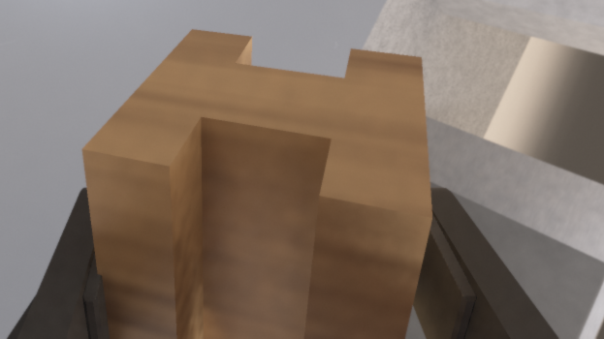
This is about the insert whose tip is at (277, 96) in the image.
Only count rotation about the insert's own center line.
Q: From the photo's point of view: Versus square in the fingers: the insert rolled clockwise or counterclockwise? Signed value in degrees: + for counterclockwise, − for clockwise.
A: -18
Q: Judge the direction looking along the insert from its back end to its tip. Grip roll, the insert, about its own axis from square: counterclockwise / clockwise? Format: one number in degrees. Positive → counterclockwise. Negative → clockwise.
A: 18
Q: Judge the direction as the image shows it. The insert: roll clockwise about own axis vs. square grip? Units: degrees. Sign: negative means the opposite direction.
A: 18
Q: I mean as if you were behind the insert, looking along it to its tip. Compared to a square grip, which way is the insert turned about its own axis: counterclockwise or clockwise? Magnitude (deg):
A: 18 degrees counterclockwise
